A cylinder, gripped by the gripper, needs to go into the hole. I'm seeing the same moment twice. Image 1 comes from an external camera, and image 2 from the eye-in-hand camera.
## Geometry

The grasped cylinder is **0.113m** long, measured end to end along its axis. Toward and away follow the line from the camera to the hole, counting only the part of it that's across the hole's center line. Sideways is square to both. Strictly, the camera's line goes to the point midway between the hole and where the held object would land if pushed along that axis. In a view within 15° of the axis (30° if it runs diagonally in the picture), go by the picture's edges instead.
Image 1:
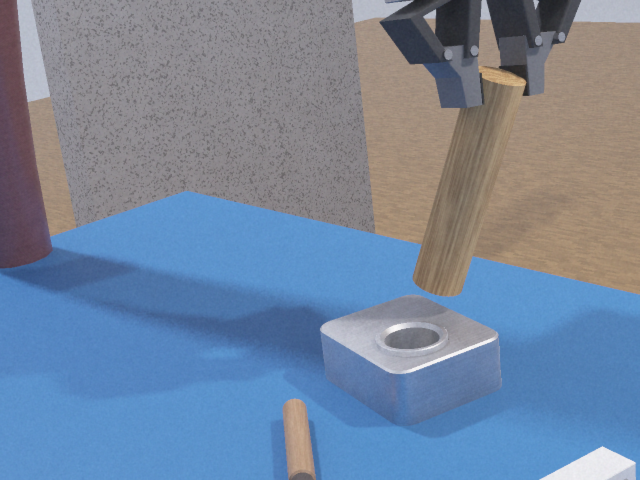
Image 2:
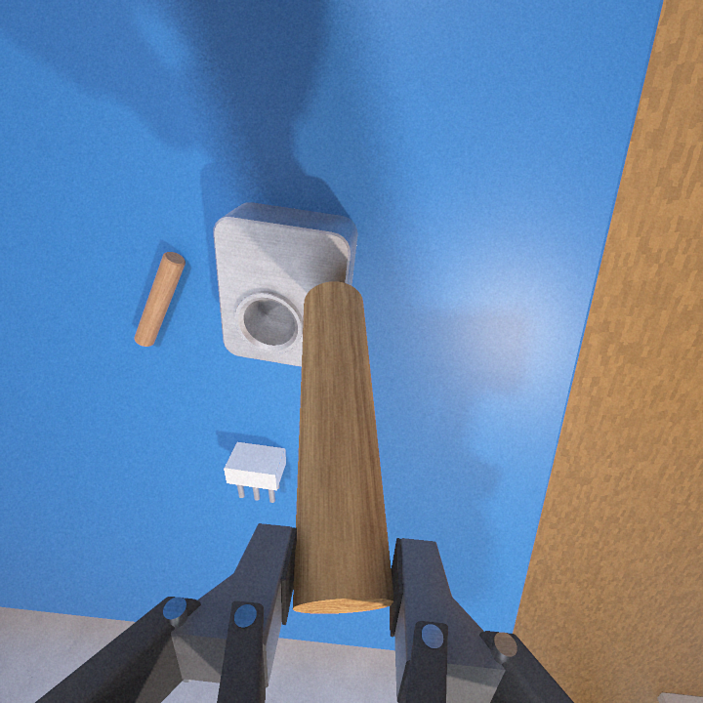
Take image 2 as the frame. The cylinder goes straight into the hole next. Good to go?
Not yet. Swing the cylinder's tail end 17 degrees left and 10 degrees closer to the camera, pivoting on its leading end. Shift the cylinder 2.28 cm left and 3.38 cm farther from the camera. Then slide it straight in.
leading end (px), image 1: (437, 283)
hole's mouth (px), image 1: (411, 335)
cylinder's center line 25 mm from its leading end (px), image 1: (449, 240)
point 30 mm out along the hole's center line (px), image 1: (406, 277)
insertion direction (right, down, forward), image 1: [0.11, 0.94, 0.32]
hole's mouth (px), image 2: (268, 325)
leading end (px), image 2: (333, 304)
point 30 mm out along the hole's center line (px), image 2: (246, 359)
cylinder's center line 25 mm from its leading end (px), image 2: (335, 347)
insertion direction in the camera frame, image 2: [0.13, -0.54, 0.83]
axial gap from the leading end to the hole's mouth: 1.06 cm
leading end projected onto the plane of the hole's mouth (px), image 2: (337, 294)
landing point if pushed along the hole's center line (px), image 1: (438, 302)
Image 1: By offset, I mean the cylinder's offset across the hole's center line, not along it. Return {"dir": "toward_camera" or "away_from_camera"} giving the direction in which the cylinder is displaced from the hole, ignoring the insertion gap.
{"dir": "away_from_camera"}
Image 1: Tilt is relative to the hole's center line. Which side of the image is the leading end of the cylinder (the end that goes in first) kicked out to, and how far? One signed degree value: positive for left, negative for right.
19°
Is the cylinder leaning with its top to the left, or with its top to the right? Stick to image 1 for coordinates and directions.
Top to the right
